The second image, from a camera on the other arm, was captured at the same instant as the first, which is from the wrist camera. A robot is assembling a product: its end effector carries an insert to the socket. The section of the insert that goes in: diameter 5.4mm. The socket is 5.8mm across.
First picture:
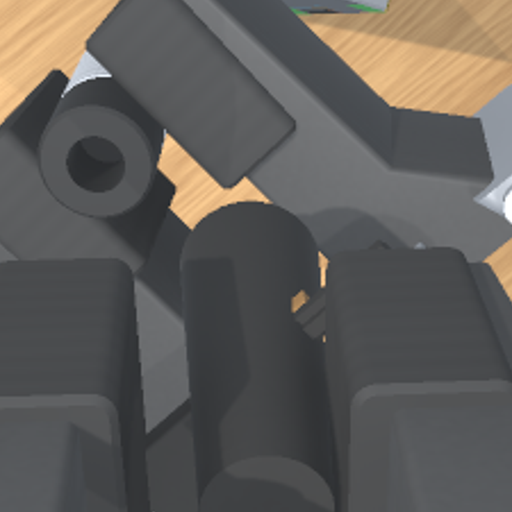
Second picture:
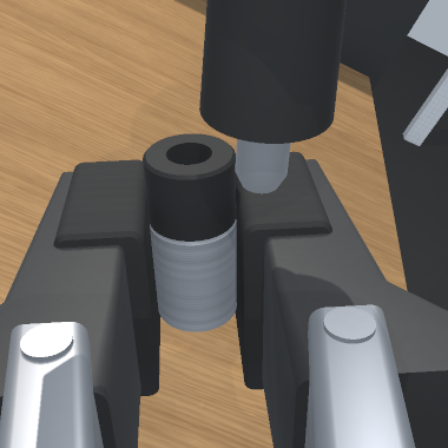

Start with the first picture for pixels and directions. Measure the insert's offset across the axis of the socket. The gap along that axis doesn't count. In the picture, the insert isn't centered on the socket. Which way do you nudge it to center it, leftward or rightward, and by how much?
Leftward, 15.9 mm
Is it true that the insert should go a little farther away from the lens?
No
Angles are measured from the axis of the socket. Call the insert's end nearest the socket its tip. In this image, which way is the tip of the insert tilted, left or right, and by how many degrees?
Left, 4 degrees
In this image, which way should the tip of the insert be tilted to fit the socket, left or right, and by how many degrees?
Right, 4 degrees
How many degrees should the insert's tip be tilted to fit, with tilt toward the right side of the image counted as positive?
4°
